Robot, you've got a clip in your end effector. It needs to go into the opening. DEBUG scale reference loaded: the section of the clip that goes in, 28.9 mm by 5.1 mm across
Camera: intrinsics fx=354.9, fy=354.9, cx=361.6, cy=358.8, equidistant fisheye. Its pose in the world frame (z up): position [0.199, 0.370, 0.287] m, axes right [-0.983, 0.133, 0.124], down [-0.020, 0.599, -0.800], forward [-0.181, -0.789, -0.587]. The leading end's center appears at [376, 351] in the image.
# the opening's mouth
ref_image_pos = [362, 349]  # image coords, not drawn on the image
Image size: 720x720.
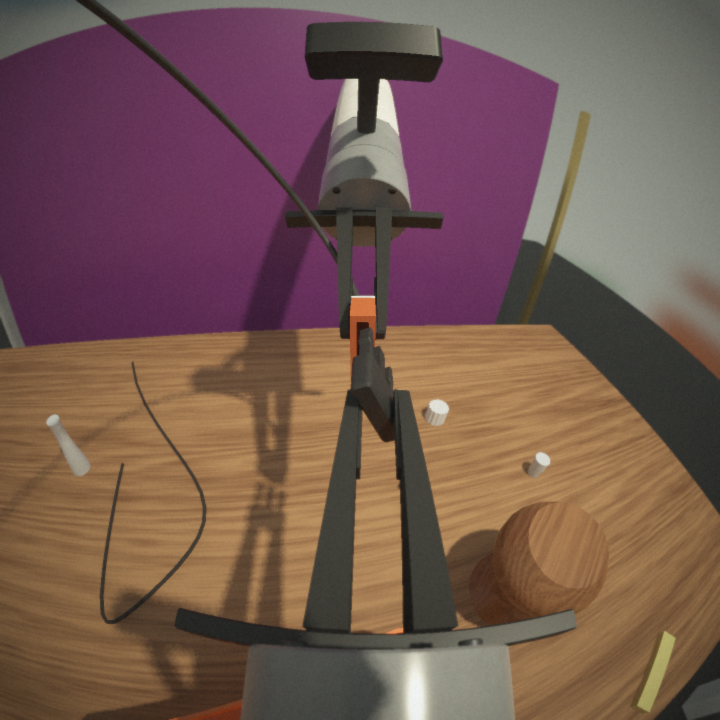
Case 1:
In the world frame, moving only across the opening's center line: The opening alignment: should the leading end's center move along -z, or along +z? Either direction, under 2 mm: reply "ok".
-z
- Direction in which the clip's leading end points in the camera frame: [0.02, -0.63, 0.77]

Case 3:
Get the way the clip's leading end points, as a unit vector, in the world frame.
[-0.15, -0.99, 0.05]

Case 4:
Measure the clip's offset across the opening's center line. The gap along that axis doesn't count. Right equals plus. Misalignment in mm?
6 mm
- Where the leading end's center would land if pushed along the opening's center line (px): [376, 339]

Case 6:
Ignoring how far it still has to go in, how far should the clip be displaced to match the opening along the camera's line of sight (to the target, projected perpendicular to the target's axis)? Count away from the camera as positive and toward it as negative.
+5 mm

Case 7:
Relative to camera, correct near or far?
Far

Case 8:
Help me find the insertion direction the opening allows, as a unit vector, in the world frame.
[-0.15, -0.99, -0.06]

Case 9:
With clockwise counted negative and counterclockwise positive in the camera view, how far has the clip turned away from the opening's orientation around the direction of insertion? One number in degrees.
+23°

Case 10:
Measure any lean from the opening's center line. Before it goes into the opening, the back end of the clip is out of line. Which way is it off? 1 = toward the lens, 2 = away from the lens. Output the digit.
2
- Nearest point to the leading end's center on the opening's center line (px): [362, 361]

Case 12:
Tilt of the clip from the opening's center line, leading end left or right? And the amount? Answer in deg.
Right, 1°

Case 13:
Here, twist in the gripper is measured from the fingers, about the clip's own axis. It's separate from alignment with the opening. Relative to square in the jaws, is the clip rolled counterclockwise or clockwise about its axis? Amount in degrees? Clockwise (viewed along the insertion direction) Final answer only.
Counterclockwise, 23°
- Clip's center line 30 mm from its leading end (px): [377, 400]
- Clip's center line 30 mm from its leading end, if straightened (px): [378, 393]
